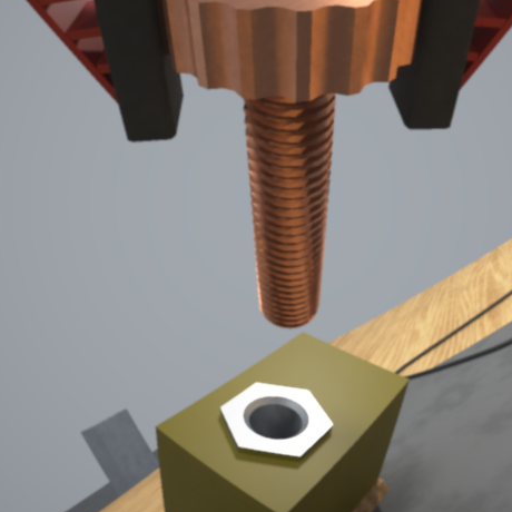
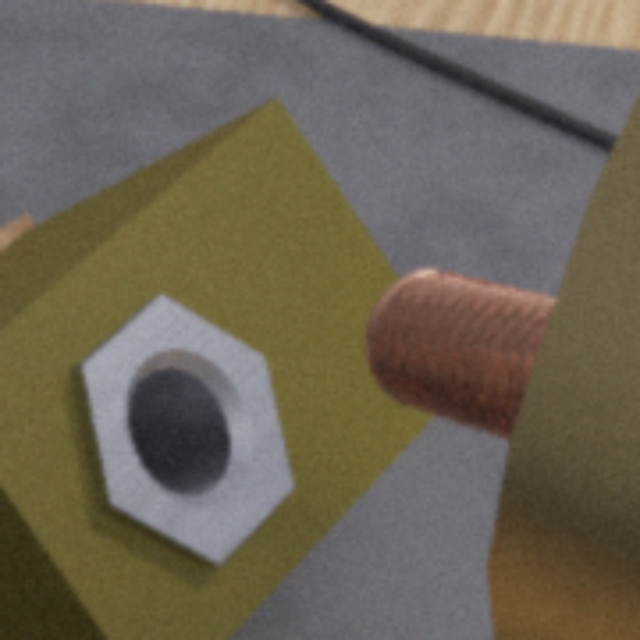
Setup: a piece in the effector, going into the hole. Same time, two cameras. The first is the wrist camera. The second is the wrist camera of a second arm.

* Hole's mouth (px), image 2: (190, 427)
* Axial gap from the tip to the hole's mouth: 41.1 mm
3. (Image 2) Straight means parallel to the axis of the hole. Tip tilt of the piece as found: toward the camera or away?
As found, the tip is tilted 22° away from the camera.
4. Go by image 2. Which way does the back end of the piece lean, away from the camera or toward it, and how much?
Toward the camera, 22 degrees.
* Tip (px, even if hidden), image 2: (422, 337)
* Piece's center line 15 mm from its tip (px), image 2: (496, 358)
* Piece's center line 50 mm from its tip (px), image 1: (289, 160)
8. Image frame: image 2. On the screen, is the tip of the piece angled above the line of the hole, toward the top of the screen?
Yes
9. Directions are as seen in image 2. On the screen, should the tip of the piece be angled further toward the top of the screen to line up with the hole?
No
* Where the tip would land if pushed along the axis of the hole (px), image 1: (276, 416)
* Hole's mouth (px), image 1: (276, 416)
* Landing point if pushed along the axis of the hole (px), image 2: (190, 428)
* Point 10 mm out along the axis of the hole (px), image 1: (279, 392)
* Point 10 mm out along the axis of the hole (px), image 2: (242, 407)
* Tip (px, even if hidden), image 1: (289, 304)
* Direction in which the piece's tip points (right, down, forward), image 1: [0.00, 0.70, 0.72]
